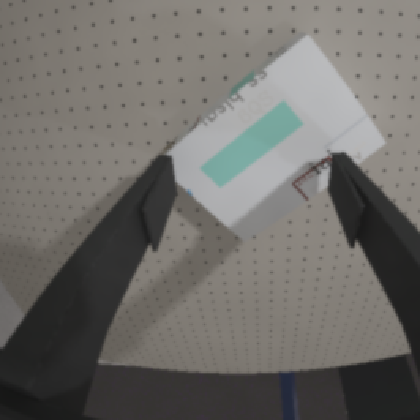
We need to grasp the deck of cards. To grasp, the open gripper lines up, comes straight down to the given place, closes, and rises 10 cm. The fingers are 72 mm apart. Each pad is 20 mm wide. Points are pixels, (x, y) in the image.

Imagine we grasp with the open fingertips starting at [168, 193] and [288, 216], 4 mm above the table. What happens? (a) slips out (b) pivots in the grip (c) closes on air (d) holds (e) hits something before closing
a
